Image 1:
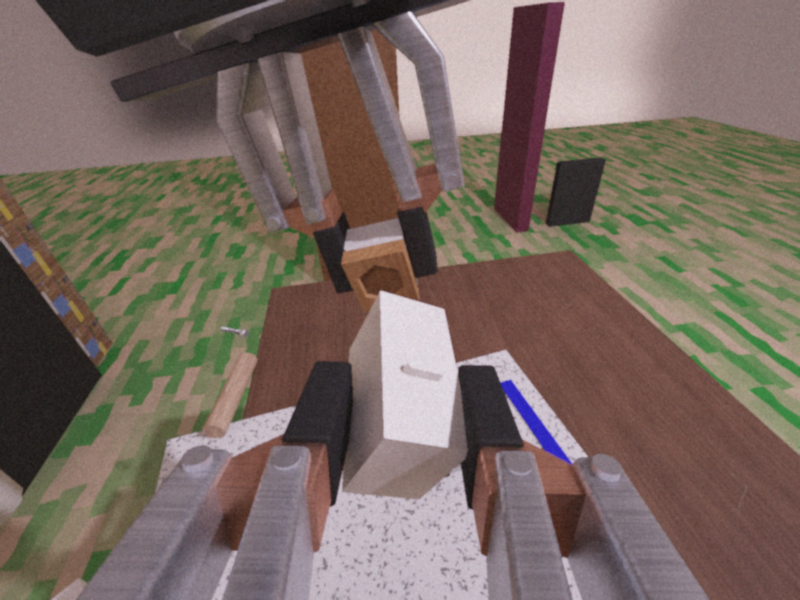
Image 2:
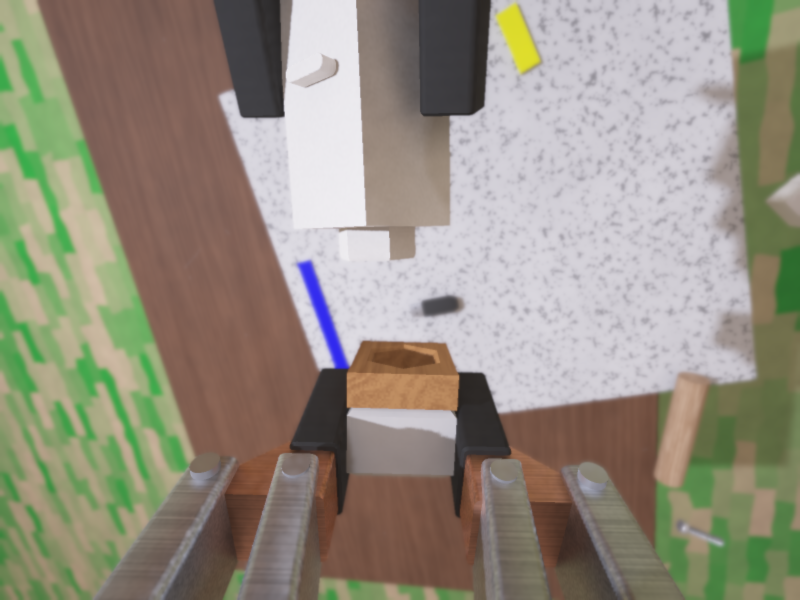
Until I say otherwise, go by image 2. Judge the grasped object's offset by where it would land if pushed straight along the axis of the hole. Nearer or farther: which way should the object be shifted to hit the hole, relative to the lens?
Farther

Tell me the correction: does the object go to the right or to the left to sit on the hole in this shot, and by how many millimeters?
To the right, 6 millimeters

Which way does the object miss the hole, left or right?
left

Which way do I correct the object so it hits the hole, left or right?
right

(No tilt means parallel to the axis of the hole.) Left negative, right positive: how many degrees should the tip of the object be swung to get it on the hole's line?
-3°

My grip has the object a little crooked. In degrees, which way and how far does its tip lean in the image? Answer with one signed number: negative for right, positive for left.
-3°
